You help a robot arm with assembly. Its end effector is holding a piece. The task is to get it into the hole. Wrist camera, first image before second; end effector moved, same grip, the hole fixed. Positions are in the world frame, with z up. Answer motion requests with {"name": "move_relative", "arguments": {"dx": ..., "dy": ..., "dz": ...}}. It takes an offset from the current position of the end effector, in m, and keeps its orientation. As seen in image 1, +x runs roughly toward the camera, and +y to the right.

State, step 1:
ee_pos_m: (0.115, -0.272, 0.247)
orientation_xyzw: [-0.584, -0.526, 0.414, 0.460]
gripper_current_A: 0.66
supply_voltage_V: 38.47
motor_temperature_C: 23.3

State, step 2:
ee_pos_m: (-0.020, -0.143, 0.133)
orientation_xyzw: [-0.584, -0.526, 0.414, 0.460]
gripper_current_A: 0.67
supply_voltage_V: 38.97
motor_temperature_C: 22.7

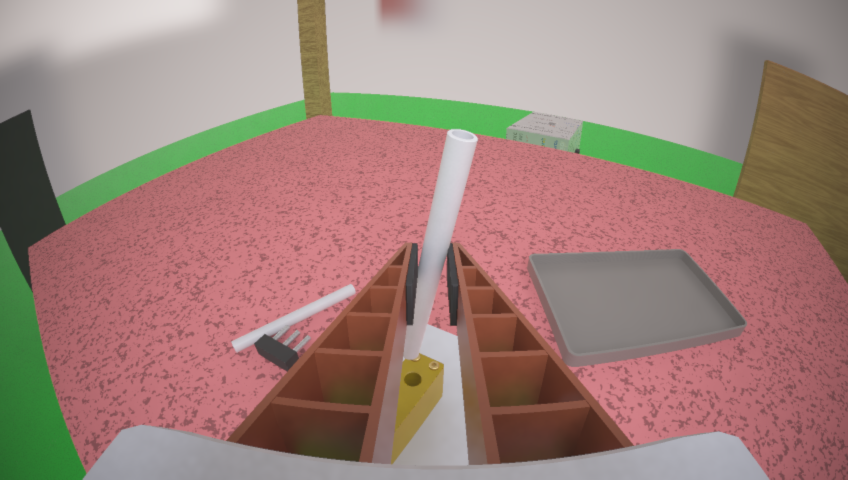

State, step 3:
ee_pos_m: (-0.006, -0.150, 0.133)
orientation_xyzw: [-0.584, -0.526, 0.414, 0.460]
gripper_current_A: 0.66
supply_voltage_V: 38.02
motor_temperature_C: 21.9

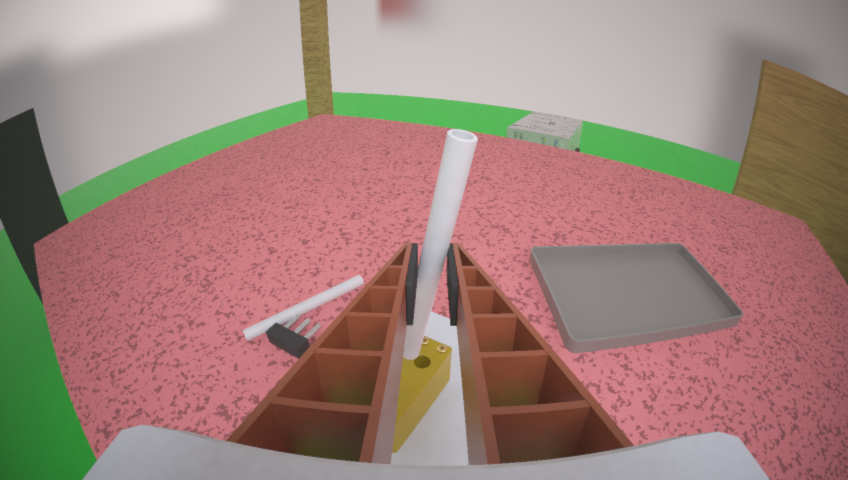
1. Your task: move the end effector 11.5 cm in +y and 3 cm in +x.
{"name": "move_relative", "arguments": {"dx": 0.030, "dy": 0.115, "dz": 0.000}}
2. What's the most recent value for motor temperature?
21.9 C
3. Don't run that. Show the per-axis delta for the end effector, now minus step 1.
(-0.121, 0.122, -0.114)
